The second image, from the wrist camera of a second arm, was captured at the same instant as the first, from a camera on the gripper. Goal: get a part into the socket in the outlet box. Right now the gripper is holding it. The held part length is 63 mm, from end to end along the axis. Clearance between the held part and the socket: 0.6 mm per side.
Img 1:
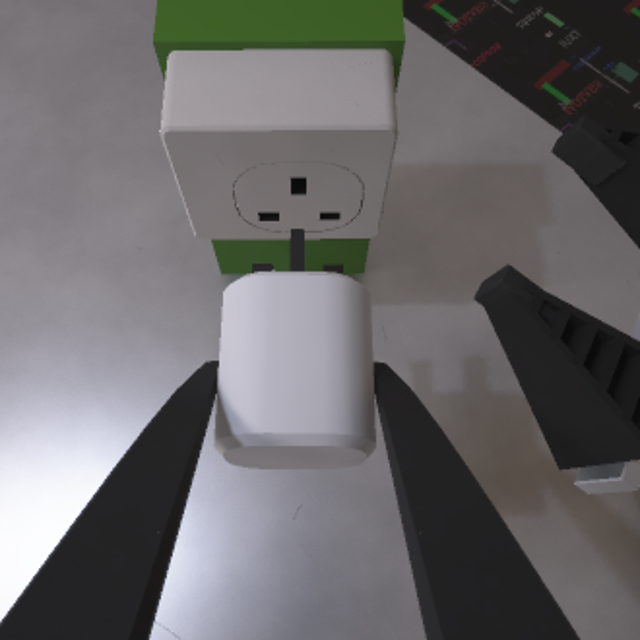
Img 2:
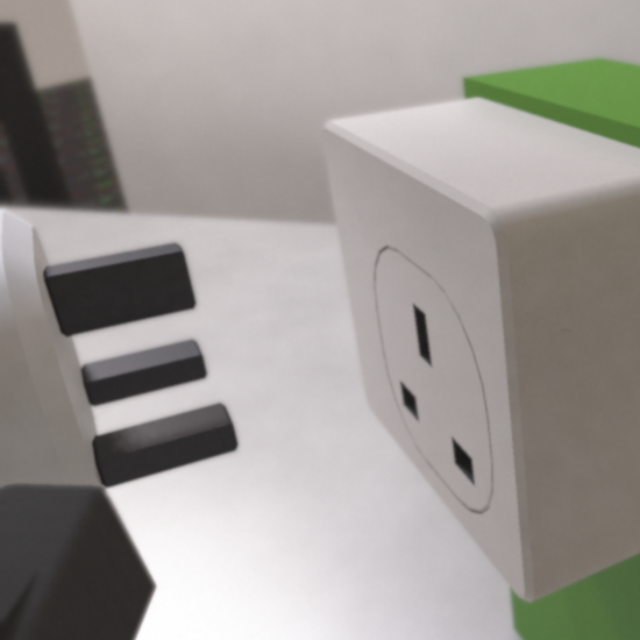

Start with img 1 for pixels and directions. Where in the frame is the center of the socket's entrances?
(298, 200)
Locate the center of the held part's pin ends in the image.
(297, 250)
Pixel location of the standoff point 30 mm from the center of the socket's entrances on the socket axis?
(299, 277)
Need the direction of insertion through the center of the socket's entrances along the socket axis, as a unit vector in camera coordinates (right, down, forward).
[-0.01, -0.94, 0.34]
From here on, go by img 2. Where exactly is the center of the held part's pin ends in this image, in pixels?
(201, 327)
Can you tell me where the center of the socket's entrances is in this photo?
(428, 377)
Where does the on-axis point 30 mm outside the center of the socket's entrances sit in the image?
(233, 436)
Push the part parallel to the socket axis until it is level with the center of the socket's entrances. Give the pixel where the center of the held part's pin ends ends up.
(414, 274)
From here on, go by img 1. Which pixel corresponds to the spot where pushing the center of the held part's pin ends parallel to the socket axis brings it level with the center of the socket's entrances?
(297, 166)
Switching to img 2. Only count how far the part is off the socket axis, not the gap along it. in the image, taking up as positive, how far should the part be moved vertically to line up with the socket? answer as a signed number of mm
-16 mm
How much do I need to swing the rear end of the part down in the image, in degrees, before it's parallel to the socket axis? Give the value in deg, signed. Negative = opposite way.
1
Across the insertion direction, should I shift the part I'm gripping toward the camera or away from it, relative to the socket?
I should shift it away from the camera.
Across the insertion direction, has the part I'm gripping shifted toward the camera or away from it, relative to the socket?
It has shifted toward the camera.
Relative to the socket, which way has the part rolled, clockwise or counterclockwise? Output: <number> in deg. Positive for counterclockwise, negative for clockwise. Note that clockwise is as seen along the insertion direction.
-1
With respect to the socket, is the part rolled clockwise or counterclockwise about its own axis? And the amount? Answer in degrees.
clockwise, 1°
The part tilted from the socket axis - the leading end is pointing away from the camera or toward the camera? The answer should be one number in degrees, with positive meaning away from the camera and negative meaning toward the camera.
0
